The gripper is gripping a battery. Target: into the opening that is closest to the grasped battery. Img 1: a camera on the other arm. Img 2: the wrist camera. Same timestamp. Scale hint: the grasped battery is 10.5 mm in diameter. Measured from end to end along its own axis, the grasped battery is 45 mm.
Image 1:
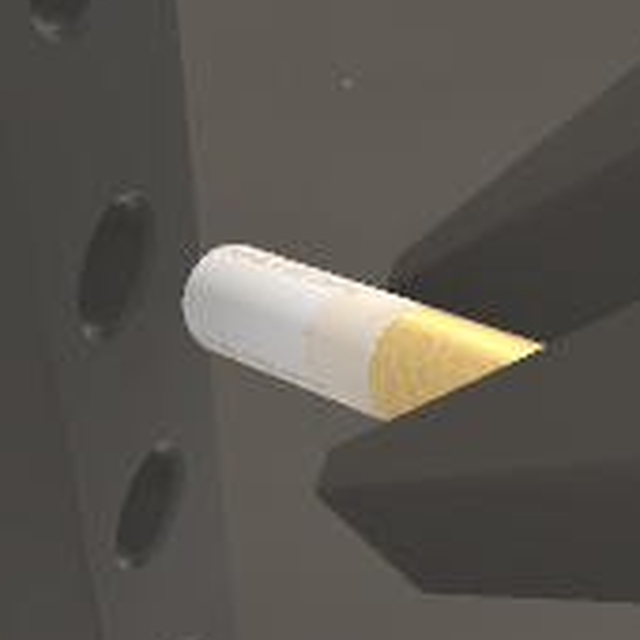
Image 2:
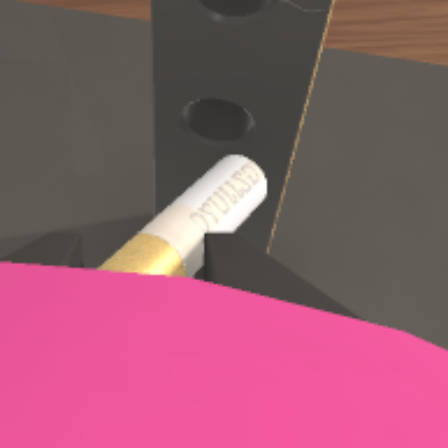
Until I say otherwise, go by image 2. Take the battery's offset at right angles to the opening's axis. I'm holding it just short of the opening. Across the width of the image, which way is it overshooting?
To the right.
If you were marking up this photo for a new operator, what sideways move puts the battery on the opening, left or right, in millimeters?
Left, 6.2 mm
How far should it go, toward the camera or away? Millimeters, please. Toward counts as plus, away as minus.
+5.6 mm
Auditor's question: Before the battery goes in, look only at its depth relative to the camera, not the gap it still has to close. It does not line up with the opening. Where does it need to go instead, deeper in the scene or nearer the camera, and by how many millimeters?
Nearer the camera, 5.6 mm
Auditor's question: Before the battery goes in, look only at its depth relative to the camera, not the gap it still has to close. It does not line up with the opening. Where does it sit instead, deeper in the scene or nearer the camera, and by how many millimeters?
Deeper in the scene, 5.6 mm
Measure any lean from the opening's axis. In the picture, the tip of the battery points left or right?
right
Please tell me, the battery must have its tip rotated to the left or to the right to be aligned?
To the left.
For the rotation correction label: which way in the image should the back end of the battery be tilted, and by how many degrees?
Right, 23.7°
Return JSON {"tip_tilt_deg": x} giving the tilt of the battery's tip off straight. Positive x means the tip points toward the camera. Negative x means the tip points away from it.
{"tip_tilt_deg": -20.8}
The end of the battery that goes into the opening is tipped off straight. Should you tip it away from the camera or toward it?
toward
